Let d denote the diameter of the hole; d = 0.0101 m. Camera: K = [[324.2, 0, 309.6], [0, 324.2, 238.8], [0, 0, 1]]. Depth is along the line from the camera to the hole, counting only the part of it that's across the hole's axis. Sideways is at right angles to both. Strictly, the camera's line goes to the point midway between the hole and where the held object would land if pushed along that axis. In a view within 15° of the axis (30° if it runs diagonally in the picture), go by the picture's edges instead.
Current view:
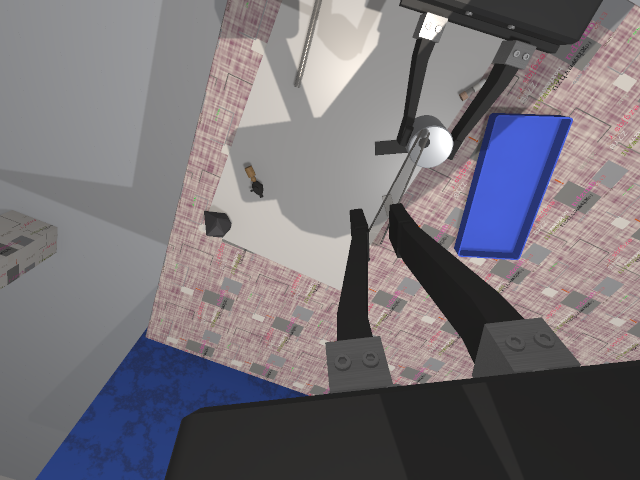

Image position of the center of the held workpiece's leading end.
[424, 134]
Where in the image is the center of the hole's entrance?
[424, 142]
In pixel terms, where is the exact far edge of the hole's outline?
[426, 147]
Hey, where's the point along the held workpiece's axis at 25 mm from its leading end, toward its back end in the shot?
[419, 143]
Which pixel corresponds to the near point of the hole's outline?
[421, 138]
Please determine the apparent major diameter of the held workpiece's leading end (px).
11 px
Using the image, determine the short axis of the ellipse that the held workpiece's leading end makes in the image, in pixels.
10 px
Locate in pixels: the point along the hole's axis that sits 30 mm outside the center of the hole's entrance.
[431, 154]
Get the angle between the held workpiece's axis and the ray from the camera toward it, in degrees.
18.8°
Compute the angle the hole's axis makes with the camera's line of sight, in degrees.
22.0°
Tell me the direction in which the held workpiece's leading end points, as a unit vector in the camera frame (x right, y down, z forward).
[0.41, -0.55, 0.73]
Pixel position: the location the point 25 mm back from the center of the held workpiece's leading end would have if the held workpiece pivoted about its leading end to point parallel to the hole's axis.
[430, 143]
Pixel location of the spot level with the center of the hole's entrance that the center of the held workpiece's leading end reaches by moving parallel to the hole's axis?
[423, 133]
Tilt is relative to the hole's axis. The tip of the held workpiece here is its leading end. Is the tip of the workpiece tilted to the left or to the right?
The tip is tilted to the right.
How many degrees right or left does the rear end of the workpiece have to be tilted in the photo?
15.7° right.
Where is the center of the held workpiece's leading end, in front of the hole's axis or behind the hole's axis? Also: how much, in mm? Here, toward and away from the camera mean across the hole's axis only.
In front, 7.9 mm
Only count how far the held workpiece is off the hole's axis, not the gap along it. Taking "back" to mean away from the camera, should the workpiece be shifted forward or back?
back
